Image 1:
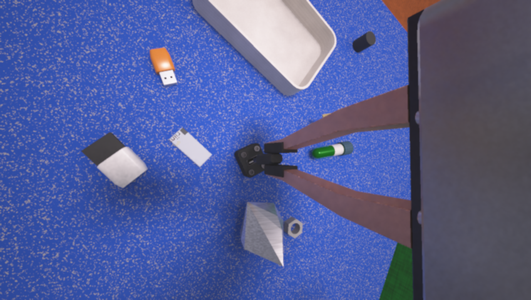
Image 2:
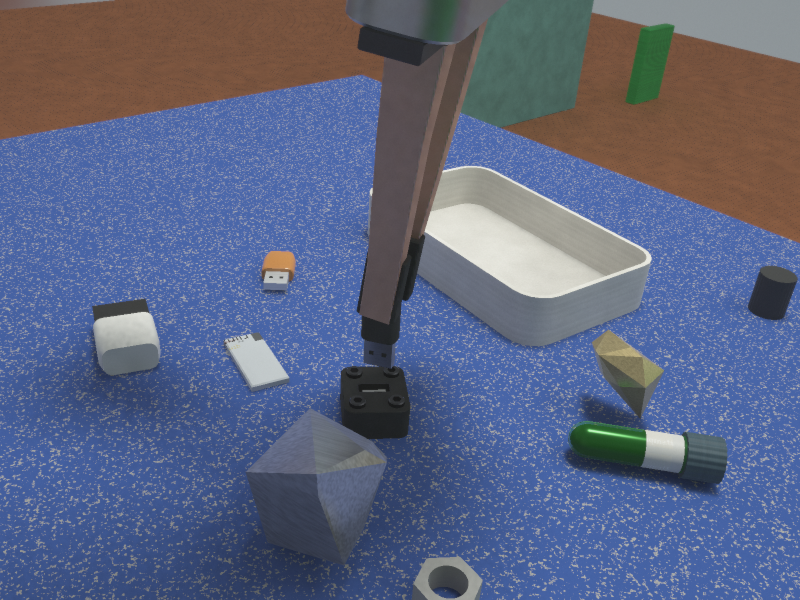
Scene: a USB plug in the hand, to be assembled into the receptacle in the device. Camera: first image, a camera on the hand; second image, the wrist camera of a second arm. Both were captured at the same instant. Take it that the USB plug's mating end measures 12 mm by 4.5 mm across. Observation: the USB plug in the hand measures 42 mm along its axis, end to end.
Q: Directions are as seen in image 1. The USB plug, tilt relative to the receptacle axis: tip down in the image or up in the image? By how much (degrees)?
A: Down, 4 degrees
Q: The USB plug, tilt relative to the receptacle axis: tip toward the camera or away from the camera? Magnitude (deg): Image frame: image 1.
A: Away, 2 degrees
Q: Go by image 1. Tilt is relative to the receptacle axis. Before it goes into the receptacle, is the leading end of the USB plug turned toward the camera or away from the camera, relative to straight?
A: away
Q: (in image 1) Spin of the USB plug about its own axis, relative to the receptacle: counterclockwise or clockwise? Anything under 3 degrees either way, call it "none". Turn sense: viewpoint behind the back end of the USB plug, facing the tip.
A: Clockwise
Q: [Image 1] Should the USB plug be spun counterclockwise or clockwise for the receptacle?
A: Counterclockwise
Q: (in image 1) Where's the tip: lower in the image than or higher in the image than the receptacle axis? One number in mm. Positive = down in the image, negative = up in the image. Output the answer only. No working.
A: -0.8
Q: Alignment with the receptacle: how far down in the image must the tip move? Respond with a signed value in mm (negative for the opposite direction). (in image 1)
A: 0.8
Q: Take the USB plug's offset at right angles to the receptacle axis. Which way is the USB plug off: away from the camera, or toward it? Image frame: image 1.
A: away
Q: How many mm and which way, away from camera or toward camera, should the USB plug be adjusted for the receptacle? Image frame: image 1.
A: 1.2 mm toward the camera.
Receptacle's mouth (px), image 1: [253, 160]
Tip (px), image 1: [258, 160]
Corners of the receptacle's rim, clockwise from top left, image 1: [247, 160], [257, 155], [259, 159], [249, 165]
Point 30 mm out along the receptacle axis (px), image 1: [264, 161]
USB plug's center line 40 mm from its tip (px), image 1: [275, 158]
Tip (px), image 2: [378, 363]
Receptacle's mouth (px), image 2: [373, 387]
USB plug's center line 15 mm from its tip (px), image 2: [380, 331]
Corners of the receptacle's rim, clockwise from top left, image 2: [358, 384], [388, 383], [389, 391], [359, 392]
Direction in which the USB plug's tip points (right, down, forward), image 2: [-0.05, 0.89, 0.45]
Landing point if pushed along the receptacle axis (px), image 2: [377, 387]
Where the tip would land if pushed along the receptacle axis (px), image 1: [254, 159]
